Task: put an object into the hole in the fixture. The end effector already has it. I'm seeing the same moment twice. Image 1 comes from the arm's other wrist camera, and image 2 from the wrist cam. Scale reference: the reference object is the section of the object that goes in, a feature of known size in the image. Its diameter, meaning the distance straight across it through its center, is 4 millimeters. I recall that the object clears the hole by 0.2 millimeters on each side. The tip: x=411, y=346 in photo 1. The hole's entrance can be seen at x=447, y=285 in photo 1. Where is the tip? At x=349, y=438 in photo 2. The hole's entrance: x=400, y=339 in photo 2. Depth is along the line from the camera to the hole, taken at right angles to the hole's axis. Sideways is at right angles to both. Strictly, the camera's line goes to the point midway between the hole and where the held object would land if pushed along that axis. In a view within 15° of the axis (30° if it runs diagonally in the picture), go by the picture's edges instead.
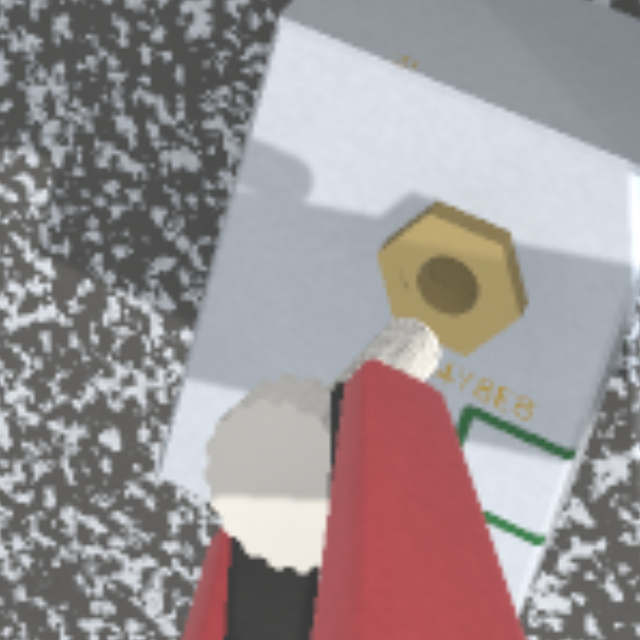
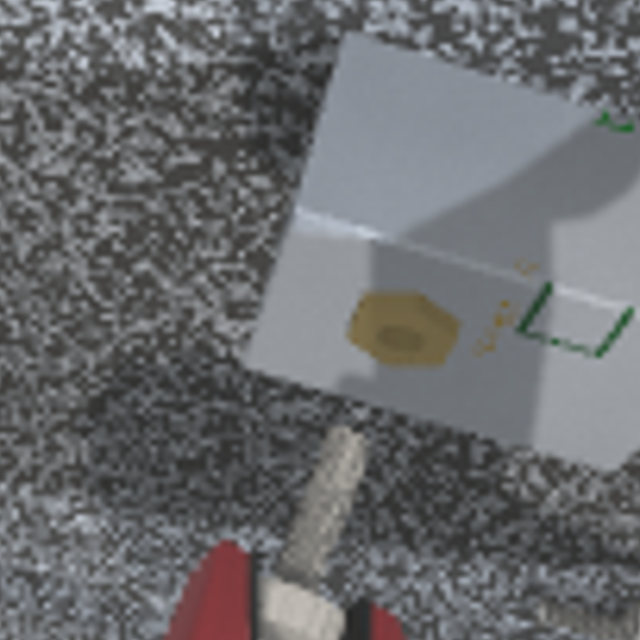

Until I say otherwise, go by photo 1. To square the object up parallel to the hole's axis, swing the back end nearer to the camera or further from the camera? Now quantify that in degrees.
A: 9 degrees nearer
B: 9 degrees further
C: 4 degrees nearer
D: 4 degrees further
D

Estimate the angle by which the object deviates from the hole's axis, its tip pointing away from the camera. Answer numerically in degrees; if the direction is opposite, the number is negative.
4

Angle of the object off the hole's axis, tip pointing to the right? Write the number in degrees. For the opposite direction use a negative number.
7

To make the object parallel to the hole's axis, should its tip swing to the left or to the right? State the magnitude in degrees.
Left, 7 degrees

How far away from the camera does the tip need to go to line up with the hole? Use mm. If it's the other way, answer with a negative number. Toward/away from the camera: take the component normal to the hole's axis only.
2.5

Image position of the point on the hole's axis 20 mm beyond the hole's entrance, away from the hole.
x=346, y=455

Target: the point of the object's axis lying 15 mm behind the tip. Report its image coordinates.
x=309, y=456

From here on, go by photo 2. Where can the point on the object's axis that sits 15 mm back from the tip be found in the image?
x=290, y=598

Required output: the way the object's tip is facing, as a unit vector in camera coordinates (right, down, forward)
[0.33, -0.75, 0.58]

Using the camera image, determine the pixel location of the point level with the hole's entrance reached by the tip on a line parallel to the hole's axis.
x=375, y=329

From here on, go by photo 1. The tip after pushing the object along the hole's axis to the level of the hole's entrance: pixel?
x=463, y=258

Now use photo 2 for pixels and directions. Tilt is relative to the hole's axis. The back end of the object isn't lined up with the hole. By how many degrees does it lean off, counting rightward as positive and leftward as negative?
-6°

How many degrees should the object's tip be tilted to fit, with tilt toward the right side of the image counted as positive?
-6°
